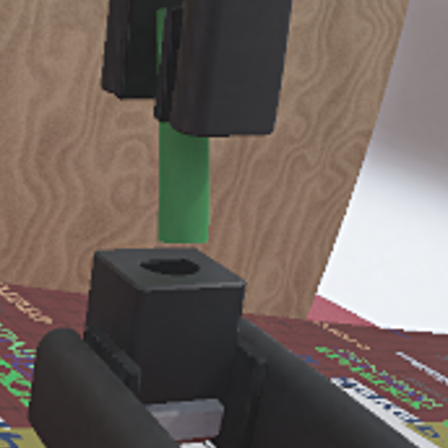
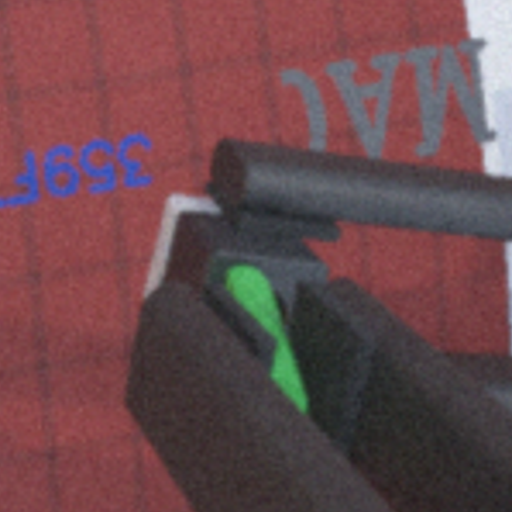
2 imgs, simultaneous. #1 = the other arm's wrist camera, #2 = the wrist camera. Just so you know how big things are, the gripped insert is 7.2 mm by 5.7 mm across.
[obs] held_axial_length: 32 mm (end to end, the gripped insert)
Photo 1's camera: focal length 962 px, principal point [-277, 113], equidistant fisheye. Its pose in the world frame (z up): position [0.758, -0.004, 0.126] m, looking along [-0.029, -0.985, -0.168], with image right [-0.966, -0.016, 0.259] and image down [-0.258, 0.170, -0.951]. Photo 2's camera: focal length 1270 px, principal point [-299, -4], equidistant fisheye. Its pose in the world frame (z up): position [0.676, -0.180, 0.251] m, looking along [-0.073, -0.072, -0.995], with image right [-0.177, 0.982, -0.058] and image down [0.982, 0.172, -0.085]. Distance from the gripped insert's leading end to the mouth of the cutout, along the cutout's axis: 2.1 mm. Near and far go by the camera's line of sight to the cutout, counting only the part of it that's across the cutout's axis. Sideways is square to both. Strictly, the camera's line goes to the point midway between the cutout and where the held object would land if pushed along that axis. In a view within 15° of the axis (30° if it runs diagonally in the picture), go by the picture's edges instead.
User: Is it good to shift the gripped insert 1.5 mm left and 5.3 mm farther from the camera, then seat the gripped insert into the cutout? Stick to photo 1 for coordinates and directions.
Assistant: Not yet. That move goes the wrong way. Swing the gripped insert's back end 6 deg right and 10 deg closer to the camera, pivoting on its tip. Turn it 3 deg clockwise, as seen from its back end. Move the gripped insert 1.5 mm left and 5.3 mm closer to the camera. Then guide it straight in.

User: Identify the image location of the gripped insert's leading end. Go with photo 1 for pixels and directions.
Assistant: [183, 241]

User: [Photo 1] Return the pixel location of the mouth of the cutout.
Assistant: [169, 265]

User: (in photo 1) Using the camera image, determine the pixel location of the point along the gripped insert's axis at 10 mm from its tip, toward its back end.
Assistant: [184, 168]

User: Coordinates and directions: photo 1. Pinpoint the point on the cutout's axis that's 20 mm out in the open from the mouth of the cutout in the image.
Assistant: [185, 116]

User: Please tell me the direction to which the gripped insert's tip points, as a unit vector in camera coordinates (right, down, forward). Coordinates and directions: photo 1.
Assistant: [-0.01, 1.00, -0.04]

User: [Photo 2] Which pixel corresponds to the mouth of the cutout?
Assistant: [256, 321]

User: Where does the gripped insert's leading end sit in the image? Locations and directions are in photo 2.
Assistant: [240, 295]

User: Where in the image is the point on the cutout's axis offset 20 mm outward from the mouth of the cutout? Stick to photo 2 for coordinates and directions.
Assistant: [309, 393]

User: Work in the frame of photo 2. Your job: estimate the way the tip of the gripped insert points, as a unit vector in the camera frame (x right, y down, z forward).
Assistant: [0.30, -0.13, 0.94]

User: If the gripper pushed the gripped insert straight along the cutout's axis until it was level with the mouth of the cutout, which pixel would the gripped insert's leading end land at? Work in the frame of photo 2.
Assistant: [235, 288]

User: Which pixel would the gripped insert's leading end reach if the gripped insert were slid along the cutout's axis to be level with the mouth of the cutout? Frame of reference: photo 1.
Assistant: [181, 255]
